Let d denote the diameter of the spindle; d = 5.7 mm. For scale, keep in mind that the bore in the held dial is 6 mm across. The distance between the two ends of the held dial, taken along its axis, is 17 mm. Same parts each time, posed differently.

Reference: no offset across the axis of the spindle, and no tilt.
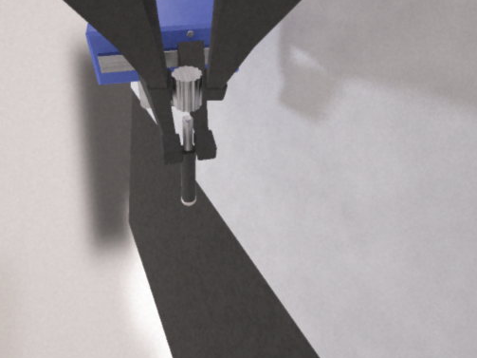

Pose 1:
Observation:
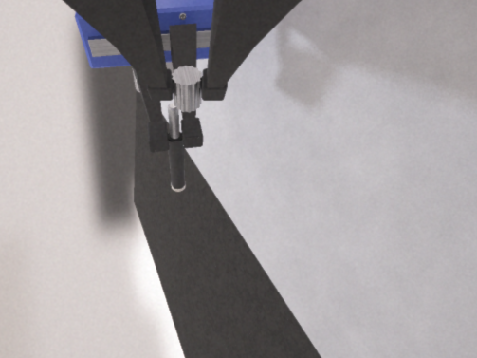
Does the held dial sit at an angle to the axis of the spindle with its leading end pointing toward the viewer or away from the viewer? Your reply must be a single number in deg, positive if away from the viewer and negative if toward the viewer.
4

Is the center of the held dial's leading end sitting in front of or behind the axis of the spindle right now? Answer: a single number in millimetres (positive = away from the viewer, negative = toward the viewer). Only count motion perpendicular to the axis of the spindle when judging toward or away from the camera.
-1.5
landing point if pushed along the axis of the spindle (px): (187, 106)

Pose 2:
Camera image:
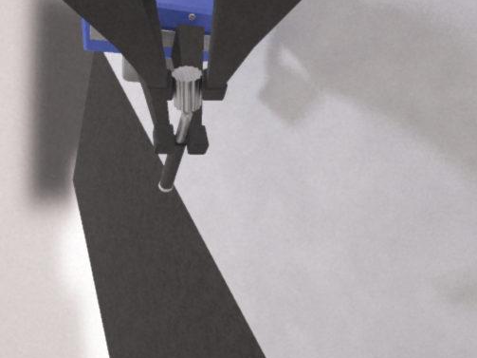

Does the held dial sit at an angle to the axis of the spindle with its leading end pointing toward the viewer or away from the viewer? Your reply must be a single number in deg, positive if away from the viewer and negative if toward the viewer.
-4

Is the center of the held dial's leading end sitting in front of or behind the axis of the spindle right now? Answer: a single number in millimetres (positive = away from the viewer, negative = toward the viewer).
0.2
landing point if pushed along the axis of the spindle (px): (185, 111)

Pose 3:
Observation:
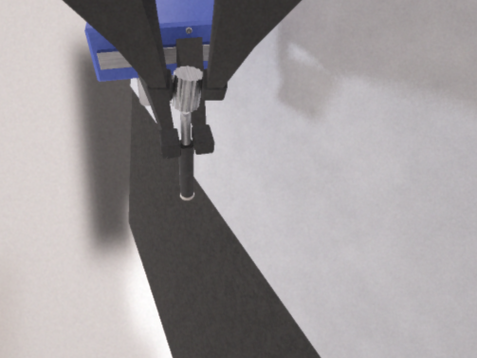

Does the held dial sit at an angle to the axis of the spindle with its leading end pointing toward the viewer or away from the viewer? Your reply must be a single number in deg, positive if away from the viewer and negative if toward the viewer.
-2

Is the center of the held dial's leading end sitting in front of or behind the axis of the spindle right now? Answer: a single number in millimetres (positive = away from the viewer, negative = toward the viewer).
-3.5
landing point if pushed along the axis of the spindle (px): (185, 116)

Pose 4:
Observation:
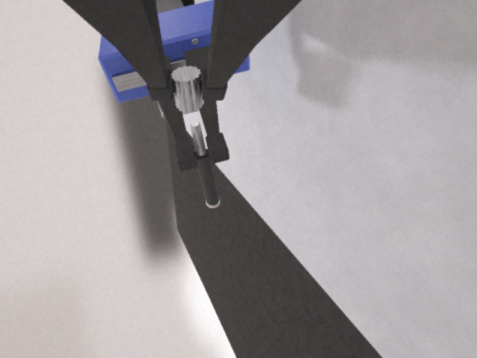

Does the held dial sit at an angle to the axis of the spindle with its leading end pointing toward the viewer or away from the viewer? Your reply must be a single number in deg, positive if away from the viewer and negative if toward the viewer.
1

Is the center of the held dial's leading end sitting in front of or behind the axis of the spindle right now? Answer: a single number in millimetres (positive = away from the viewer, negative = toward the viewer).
-2.2
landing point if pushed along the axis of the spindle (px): (195, 126)

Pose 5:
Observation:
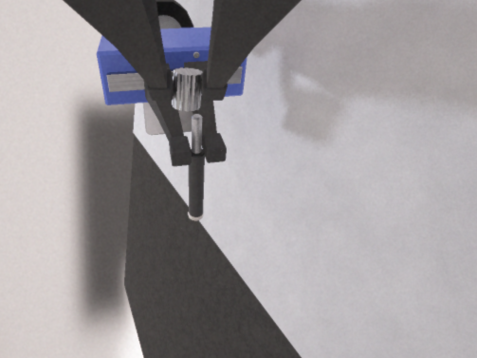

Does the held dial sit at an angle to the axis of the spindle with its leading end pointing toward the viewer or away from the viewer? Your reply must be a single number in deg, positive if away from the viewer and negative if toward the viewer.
-6

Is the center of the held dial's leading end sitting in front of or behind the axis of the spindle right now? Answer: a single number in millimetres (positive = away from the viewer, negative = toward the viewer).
-3.5
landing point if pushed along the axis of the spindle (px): (186, 119)

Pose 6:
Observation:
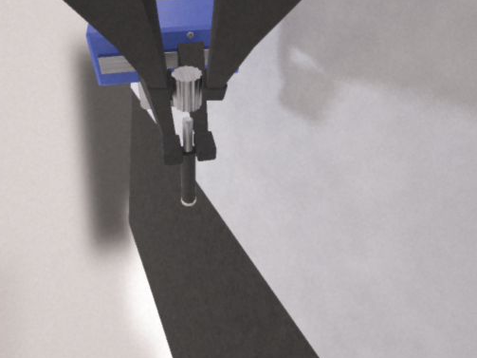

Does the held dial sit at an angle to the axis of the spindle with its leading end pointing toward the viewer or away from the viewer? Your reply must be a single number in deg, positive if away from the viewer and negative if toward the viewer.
0

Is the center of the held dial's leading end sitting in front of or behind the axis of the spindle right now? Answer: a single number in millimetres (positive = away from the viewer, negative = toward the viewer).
-0.1
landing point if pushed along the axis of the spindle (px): (187, 118)

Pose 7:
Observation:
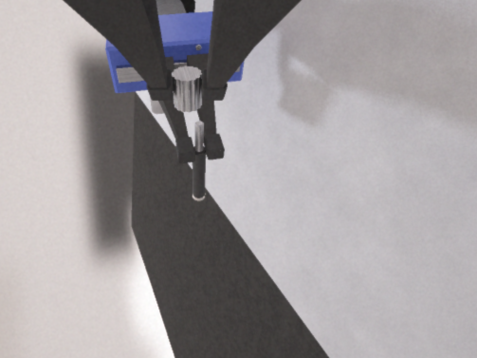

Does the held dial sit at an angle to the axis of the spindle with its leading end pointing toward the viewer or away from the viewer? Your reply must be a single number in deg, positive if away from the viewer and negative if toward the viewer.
-1

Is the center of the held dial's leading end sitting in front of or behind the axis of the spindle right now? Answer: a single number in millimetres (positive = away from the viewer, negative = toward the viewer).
-18.2
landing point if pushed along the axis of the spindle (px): (188, 143)
